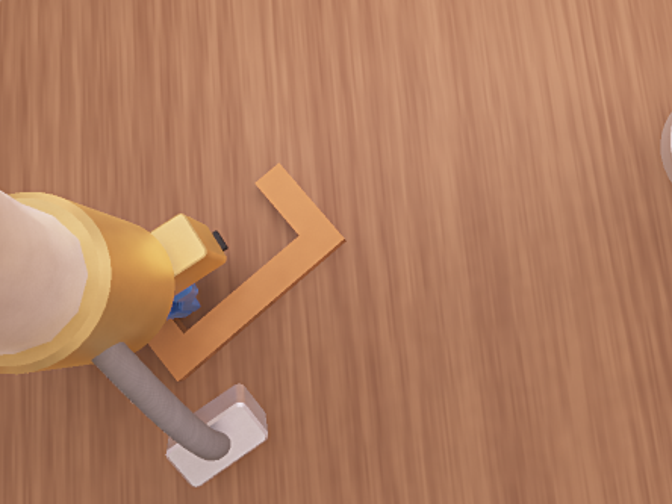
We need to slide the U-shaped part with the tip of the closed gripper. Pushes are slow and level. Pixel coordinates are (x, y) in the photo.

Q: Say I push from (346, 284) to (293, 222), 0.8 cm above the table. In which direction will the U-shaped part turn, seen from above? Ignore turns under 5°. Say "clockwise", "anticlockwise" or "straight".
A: anticlockwise
